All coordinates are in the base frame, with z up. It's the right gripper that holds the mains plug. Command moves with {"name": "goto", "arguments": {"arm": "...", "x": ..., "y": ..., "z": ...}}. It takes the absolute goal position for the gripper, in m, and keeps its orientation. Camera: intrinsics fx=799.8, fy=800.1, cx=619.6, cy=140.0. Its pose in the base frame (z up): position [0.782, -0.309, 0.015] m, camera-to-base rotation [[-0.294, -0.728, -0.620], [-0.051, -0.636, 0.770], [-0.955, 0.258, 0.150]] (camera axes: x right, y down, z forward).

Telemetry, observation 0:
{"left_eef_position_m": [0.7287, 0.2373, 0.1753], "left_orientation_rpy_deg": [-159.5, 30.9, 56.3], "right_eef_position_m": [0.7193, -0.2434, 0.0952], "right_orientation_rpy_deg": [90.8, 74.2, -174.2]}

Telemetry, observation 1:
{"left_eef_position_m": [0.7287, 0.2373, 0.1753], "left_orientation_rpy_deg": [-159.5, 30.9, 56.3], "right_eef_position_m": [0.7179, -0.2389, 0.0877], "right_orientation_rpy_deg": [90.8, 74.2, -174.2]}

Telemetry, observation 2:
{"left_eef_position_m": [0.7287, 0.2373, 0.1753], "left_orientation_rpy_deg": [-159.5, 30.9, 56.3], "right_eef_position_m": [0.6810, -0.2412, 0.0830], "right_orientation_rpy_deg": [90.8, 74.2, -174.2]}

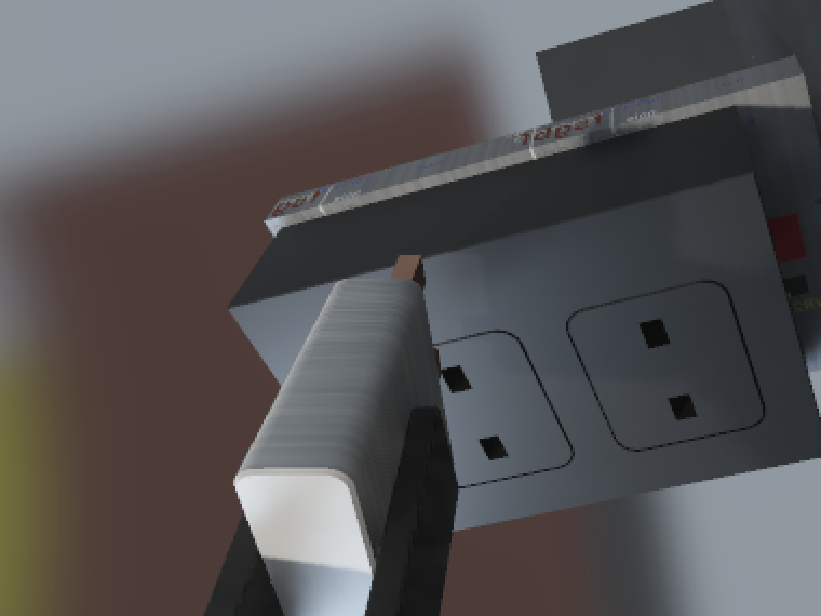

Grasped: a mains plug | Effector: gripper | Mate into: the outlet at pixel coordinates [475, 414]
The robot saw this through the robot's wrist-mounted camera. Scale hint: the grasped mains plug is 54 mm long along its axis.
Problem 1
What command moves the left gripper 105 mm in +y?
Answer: {"name": "goto", "arguments": {"arm": "left", "x": 0.7287, "y": 0.3423, "z": 0.1753}}
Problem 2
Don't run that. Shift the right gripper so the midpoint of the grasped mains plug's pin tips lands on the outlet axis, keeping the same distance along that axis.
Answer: {"name": "goto", "arguments": {"arm": "right", "x": 0.6454, "y": -0.2487, "z": 0.0887}}
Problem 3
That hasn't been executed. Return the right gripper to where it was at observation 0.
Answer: {"name": "goto", "arguments": {"arm": "right", "x": 0.7193, "y": -0.2434, "z": 0.0952}}
